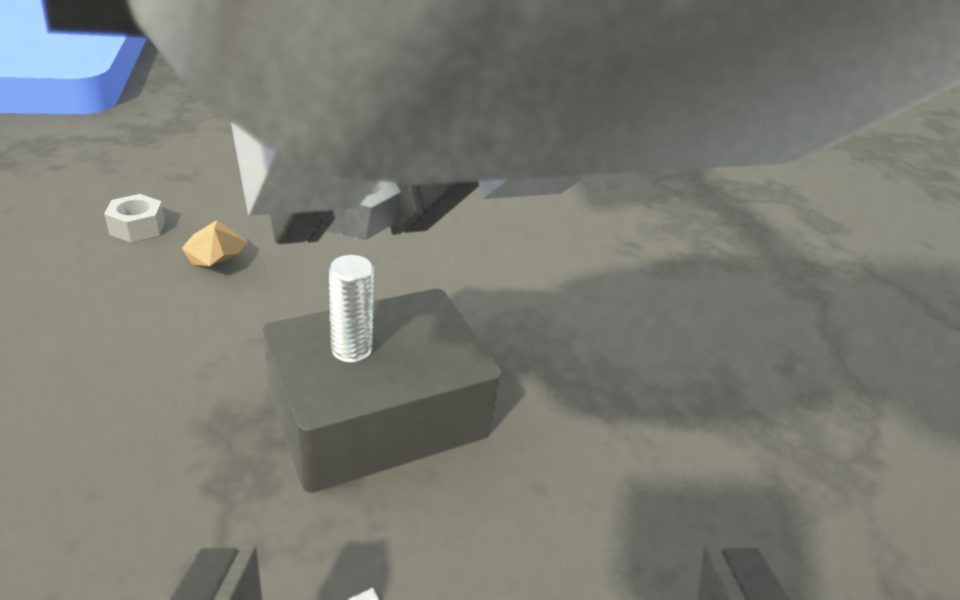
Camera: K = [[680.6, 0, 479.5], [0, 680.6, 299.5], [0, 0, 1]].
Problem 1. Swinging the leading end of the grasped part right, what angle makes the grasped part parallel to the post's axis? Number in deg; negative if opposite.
+7
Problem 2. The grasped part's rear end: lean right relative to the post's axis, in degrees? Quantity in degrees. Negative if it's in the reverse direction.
+7
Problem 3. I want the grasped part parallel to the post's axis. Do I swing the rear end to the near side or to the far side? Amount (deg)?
far side, 4°
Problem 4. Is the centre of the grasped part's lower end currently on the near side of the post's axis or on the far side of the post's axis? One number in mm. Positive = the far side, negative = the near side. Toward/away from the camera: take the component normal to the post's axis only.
-1.2
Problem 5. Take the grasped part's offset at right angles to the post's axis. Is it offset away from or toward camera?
Toward
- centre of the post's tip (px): (351, 266)
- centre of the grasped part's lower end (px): (351, 214)
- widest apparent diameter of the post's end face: 43 px
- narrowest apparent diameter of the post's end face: 24 px
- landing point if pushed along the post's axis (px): (351, 269)
